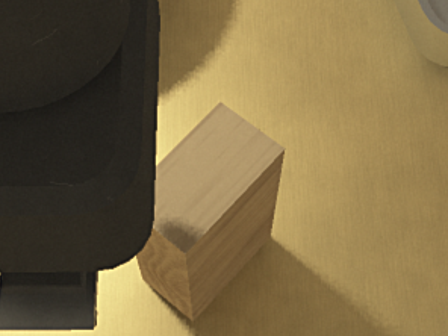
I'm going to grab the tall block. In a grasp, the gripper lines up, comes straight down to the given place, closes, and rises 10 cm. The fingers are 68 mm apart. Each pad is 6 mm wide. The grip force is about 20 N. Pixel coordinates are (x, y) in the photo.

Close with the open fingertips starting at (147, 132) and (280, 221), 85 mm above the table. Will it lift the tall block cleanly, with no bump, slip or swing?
Yes.
